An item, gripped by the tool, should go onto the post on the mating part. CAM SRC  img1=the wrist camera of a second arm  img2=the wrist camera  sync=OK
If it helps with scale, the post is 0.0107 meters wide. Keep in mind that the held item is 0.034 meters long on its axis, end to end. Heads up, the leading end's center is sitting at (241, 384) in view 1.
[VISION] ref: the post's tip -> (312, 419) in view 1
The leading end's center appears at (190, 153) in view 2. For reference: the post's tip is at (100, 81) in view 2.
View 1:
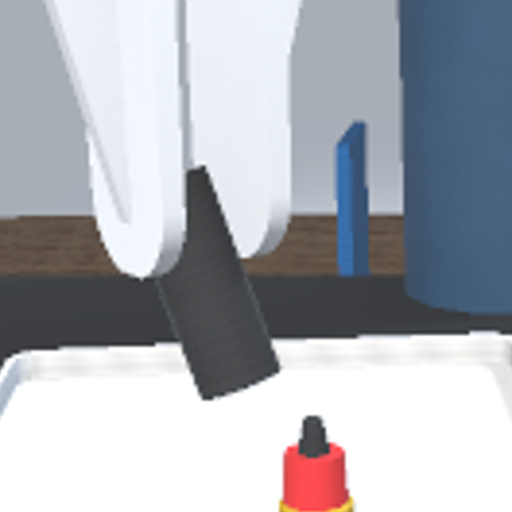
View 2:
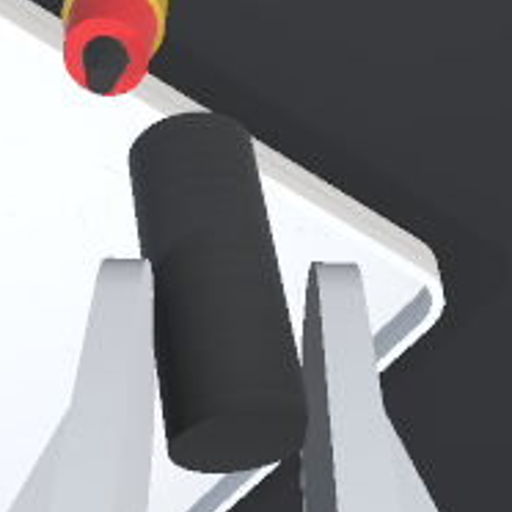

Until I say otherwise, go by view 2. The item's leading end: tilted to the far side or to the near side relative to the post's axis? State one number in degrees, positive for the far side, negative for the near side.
-16
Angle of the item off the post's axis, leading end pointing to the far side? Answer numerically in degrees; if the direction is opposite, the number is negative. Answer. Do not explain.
-16
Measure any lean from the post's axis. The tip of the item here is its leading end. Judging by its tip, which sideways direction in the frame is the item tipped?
Left
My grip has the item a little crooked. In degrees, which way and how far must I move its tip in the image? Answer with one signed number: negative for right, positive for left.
-13°
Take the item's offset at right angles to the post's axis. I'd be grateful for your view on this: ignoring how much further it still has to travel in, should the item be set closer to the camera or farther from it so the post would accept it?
closer
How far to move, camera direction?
3 mm toward the camera.
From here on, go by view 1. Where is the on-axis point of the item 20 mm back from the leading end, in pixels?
(196, 265)
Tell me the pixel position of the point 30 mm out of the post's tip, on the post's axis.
(306, 235)
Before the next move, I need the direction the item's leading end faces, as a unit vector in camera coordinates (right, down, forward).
[0.33, 0.93, 0.18]
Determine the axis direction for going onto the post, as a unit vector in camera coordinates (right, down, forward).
[0.02, 0.94, 0.33]
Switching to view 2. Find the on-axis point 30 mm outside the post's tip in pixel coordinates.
(63, 248)
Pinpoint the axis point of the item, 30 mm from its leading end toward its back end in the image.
(234, 402)
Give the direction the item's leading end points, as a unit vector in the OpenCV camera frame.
[-0.16, -0.86, 0.48]
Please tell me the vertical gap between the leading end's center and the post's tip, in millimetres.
7 mm
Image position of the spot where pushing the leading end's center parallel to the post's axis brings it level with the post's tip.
(192, 120)
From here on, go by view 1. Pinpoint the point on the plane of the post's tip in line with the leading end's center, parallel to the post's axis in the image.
(243, 425)
